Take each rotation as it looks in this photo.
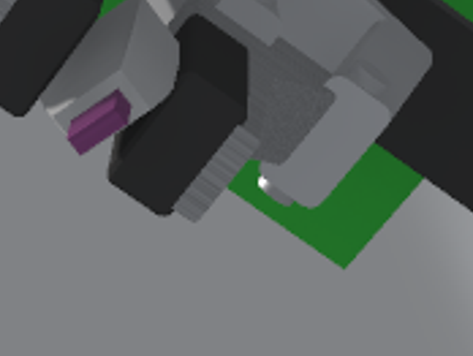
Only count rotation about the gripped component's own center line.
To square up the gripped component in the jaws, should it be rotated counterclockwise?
Yes
